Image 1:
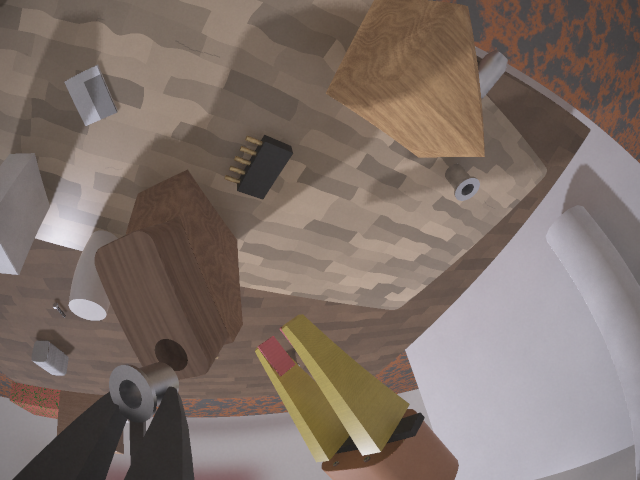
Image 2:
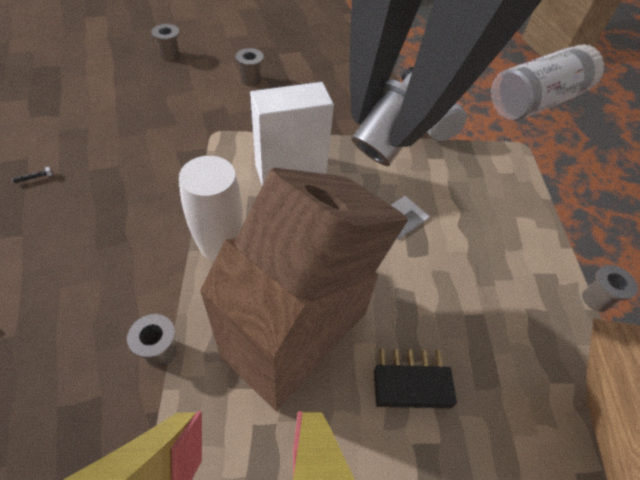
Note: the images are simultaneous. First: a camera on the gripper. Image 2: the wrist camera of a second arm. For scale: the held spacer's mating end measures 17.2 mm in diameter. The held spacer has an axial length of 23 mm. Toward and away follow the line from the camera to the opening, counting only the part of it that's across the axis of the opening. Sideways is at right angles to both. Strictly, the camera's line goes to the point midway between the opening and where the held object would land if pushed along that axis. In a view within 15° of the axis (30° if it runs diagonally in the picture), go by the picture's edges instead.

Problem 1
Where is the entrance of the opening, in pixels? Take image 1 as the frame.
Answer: (170, 355)
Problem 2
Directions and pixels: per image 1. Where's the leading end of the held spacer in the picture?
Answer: (163, 381)
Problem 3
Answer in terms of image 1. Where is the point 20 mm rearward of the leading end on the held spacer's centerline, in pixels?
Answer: (134, 392)
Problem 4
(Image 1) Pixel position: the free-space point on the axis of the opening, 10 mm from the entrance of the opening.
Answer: (162, 365)
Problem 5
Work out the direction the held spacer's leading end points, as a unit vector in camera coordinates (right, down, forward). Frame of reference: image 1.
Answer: [0.13, 0.14, 0.98]
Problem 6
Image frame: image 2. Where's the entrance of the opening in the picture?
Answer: (326, 197)
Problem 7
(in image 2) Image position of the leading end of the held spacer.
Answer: (370, 151)
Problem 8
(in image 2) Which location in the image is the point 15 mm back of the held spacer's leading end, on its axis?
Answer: (394, 118)
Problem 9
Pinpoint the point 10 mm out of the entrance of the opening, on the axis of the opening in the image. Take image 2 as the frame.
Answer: (338, 175)
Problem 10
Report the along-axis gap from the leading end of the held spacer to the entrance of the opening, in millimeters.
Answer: 23.7 mm
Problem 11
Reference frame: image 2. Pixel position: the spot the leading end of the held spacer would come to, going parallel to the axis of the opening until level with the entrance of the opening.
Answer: (338, 207)
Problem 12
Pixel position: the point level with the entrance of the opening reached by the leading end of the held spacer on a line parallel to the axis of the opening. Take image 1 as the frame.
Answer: (182, 355)
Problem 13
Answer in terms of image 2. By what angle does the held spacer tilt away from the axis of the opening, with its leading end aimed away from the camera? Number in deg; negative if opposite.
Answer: -19
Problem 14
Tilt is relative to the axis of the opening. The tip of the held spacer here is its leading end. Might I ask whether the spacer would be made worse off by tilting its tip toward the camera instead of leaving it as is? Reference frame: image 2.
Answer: Yes
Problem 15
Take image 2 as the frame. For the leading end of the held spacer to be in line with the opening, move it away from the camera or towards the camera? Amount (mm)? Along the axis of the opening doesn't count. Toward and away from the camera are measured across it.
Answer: away, 3.9 mm
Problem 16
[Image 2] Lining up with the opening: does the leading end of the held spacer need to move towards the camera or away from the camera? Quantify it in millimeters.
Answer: away, 3.9 mm
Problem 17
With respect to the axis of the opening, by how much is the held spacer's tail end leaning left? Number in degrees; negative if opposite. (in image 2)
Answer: -6
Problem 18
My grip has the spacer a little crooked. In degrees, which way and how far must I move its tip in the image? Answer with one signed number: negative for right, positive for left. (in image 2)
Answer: -6°
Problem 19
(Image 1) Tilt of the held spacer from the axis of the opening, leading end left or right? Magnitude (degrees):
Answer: right, 18°
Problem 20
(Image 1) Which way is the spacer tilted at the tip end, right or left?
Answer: Right
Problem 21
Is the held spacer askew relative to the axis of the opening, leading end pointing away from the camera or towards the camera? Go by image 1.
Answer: away
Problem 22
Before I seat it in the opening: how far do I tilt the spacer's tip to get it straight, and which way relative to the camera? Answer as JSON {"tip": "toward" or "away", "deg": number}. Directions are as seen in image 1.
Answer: {"tip": "toward", "deg": 9}
